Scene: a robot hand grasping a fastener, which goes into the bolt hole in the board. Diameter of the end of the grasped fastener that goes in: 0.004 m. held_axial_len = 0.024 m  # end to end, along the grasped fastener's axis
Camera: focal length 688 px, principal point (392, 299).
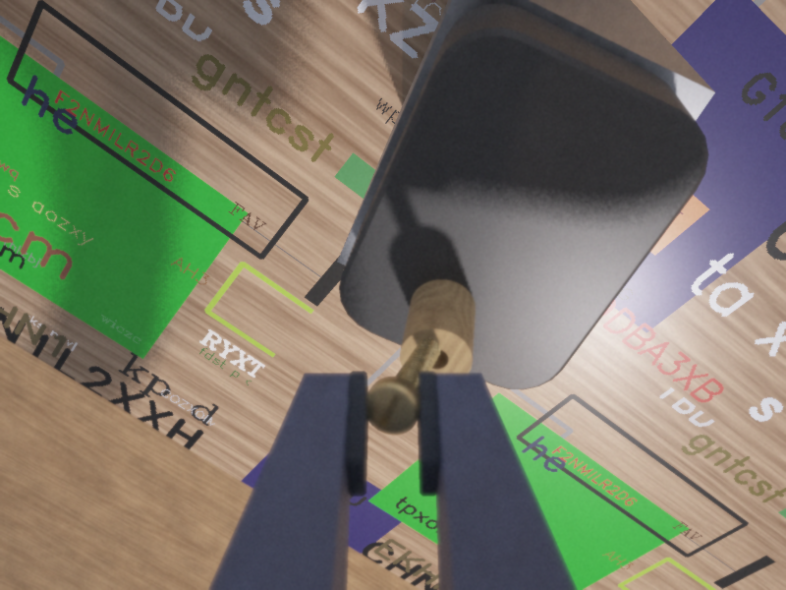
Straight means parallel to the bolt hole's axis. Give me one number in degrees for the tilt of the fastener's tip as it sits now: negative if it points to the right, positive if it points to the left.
-9°
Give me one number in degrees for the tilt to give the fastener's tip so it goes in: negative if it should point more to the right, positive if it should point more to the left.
+9°
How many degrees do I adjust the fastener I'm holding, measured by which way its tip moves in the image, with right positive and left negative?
-9°
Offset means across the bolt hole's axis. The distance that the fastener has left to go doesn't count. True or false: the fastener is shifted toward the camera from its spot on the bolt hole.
True
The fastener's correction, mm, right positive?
1.4 mm
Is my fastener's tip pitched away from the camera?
Yes.
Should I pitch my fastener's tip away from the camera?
No.
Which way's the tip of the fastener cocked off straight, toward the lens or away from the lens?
Away
